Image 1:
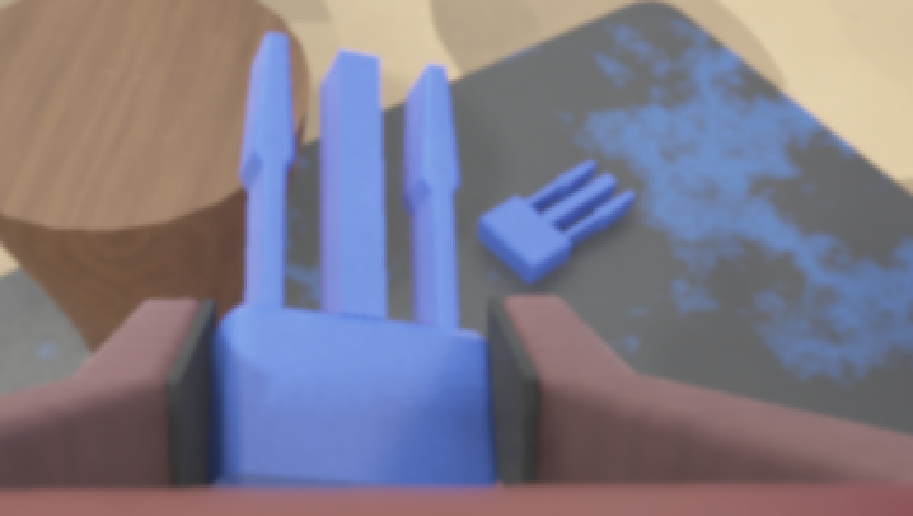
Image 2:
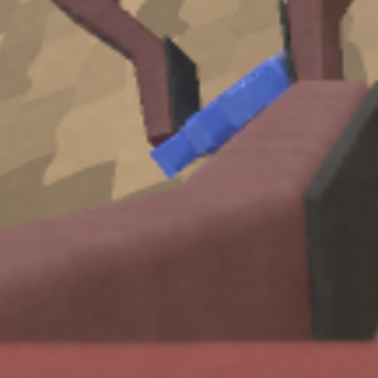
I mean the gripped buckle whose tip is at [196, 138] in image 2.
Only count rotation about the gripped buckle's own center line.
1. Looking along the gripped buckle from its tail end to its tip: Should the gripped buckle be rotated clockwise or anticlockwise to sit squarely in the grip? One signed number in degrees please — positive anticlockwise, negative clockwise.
19
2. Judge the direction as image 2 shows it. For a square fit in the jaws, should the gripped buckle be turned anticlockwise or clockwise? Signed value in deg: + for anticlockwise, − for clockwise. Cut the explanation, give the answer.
-19
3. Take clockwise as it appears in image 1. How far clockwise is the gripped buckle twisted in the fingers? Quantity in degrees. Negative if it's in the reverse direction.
19
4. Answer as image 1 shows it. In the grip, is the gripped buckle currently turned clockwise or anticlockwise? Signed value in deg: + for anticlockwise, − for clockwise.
-19
